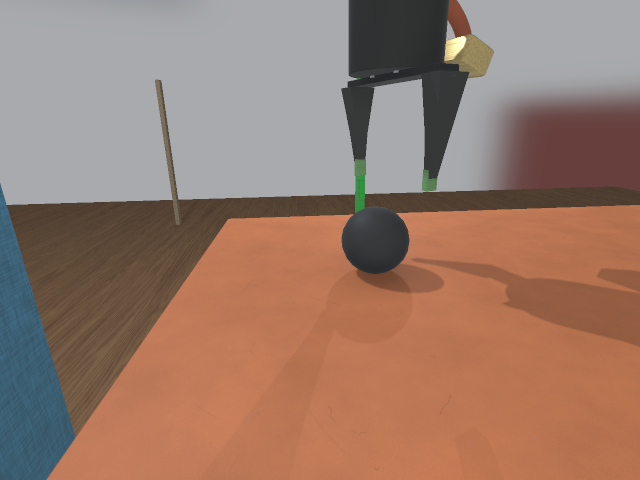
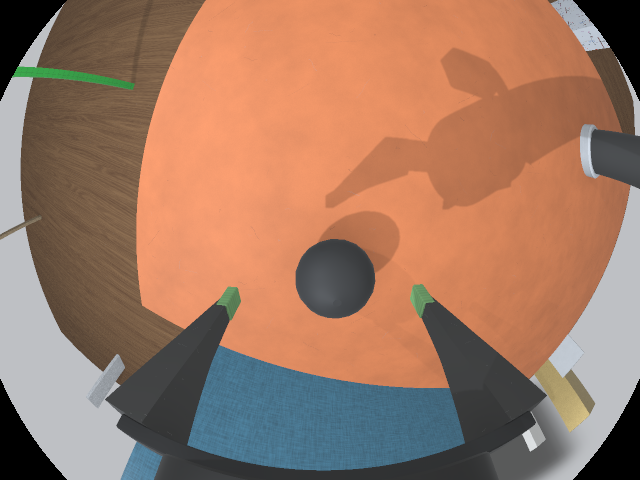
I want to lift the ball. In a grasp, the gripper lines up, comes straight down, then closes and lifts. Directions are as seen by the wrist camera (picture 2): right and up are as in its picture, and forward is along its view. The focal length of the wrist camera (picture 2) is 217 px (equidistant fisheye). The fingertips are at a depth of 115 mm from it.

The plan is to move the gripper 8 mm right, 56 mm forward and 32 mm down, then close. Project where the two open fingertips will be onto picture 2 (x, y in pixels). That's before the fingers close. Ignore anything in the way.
[274, 315] and [390, 313]

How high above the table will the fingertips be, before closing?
44 mm

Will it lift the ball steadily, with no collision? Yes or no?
No
